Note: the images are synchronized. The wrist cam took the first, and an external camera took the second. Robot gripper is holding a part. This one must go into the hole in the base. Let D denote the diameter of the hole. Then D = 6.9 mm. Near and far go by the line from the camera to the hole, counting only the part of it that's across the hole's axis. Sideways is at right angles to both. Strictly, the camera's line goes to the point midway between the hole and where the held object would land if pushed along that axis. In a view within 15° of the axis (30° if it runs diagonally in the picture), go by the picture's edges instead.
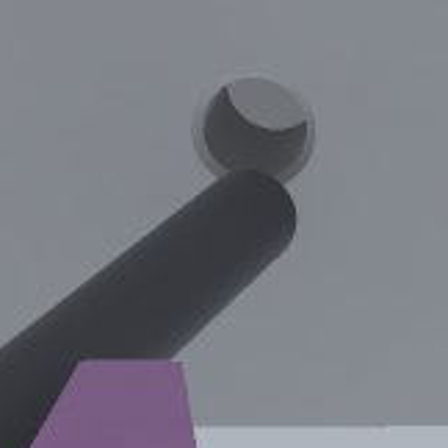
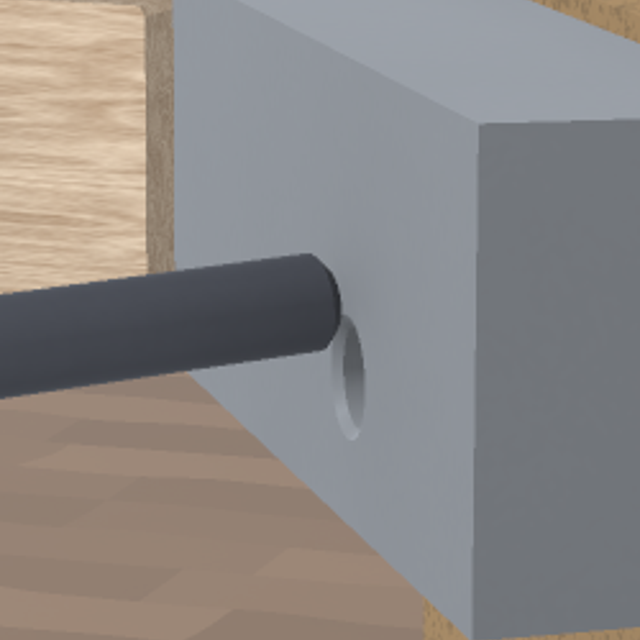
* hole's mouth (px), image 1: (253, 131)
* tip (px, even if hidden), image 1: (253, 213)
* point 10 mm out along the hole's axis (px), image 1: (233, 175)
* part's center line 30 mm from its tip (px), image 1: (85, 358)
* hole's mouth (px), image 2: (347, 377)
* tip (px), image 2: (326, 300)
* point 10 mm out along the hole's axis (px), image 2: (194, 385)
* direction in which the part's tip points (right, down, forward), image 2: [0.84, -0.14, 0.53]
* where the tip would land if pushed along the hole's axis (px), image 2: (348, 299)
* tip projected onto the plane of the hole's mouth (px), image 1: (256, 206)
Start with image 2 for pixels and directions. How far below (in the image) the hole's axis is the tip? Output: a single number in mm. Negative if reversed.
-5.0
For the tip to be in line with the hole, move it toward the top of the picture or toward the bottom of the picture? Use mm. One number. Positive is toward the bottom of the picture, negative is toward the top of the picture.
+5.0
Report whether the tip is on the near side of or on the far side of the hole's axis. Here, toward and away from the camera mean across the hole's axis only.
near side
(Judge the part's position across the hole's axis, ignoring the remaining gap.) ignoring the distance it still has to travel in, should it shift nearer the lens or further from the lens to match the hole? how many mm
further from the lens, 1.1 mm
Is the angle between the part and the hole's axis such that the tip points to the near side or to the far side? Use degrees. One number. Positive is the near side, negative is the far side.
-9
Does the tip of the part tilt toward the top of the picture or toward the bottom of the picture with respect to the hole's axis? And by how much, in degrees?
up, 5 deg
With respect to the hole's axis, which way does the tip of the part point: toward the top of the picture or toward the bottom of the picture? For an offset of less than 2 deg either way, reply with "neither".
up
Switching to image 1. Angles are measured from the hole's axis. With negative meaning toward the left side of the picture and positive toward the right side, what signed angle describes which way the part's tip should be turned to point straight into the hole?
-10°
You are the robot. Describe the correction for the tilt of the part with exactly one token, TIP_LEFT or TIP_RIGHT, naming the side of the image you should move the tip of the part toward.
TIP_LEFT
